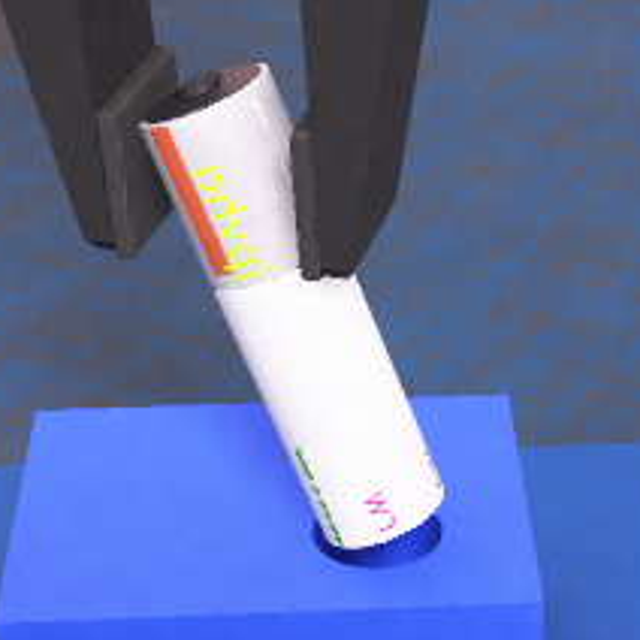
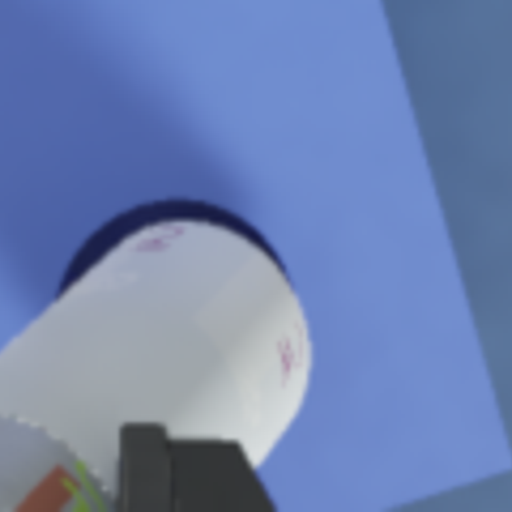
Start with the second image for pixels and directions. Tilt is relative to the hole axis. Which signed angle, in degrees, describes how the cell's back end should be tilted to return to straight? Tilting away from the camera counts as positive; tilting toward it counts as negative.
+5°
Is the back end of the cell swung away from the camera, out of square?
No
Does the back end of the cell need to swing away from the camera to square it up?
Yes
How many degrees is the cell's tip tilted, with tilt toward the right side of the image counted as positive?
21°
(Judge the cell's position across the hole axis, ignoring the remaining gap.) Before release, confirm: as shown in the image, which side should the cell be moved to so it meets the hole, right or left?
Left
